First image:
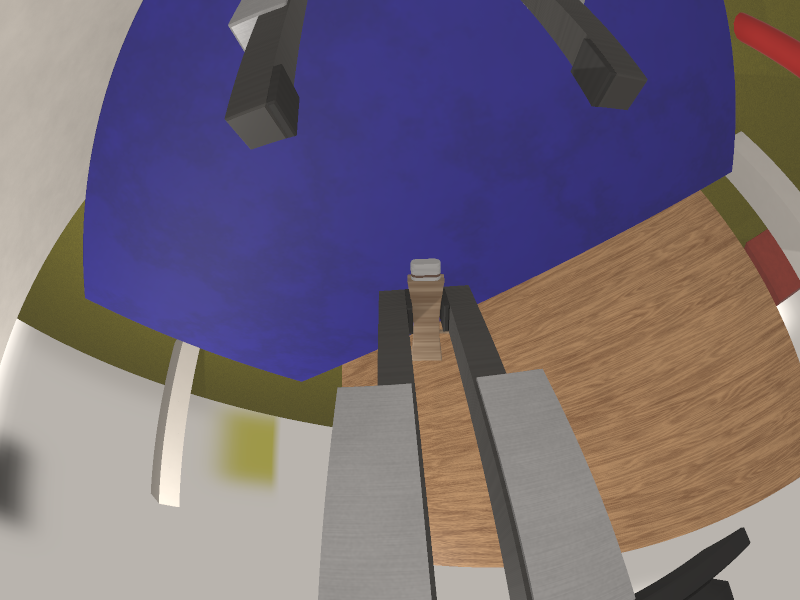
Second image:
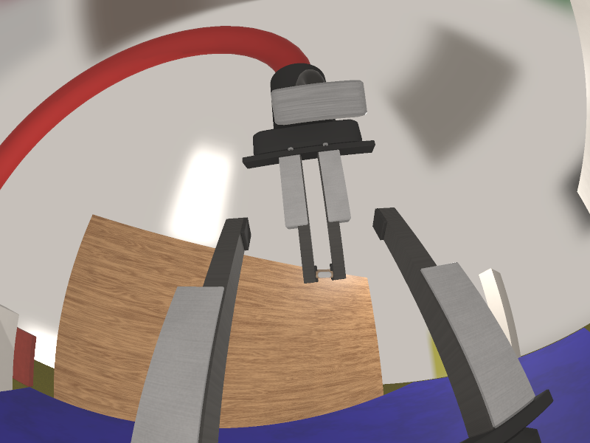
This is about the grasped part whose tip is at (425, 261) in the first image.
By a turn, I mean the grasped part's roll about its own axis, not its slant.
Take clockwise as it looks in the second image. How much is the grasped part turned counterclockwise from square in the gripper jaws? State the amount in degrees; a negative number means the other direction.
-6
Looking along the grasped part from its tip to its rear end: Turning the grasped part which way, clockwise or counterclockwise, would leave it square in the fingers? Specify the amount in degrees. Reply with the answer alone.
Counterclockwise, 6°
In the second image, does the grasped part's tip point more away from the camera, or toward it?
Toward
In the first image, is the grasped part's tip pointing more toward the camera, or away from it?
Toward
